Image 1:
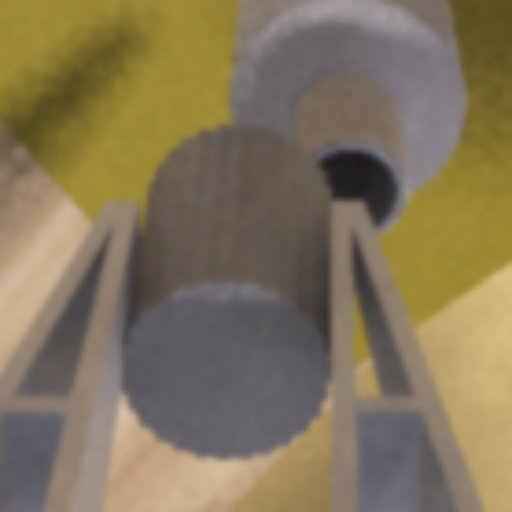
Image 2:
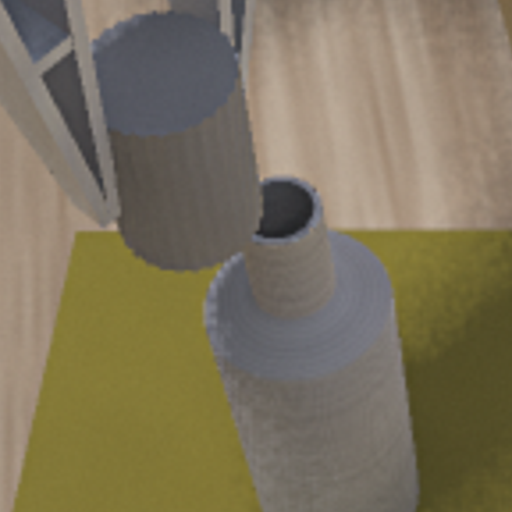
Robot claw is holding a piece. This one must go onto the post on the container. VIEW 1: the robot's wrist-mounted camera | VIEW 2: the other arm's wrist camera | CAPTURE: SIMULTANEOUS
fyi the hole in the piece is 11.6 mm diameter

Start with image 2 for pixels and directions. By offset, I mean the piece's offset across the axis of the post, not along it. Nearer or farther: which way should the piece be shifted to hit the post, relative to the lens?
Farther
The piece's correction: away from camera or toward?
Away from the camera.
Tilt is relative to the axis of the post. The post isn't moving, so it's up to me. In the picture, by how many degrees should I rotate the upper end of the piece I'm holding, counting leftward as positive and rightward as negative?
1.9°
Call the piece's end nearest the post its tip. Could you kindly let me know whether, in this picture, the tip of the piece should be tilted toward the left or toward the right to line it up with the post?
The tip should be tilted toward the right.
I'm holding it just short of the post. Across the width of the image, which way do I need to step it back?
To the right.
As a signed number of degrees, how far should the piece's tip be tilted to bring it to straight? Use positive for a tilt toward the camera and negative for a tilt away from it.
+3.7°
